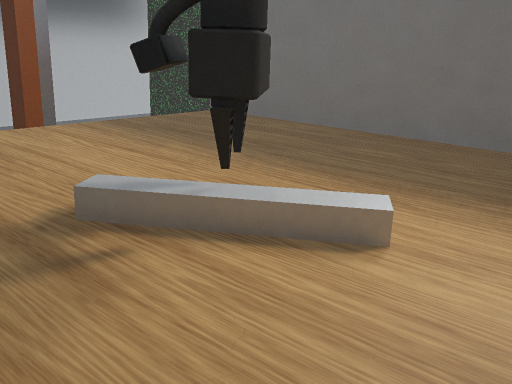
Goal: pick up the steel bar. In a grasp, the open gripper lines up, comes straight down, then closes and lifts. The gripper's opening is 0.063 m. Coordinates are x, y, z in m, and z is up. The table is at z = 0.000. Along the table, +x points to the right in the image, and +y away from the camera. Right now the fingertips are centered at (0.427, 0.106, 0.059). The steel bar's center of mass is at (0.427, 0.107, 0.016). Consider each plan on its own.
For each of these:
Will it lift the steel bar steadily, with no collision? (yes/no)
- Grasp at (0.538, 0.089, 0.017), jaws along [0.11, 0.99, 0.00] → no
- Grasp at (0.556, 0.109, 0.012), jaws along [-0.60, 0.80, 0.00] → no
